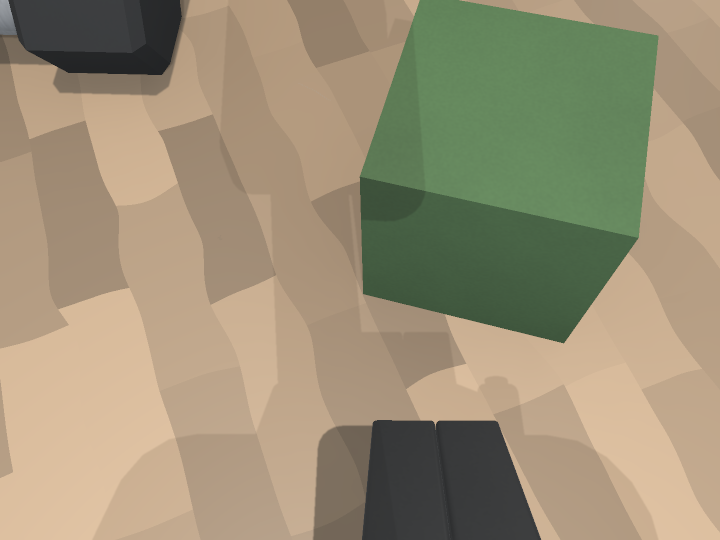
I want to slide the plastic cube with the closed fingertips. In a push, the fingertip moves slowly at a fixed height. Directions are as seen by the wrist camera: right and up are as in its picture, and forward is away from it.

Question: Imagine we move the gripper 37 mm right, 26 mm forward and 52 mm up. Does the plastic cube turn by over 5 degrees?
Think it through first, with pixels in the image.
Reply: The push goes from (433, 465) to (599, 172).
In the image, it goes mostly up.
The center of mass is at (496, 177). Projected to the push's height, it's at (504, 149).
The push's line passes right of the center of mass.
Pushing up, right of the center of mass, turns it counterclockwise.
Answer: Yes.
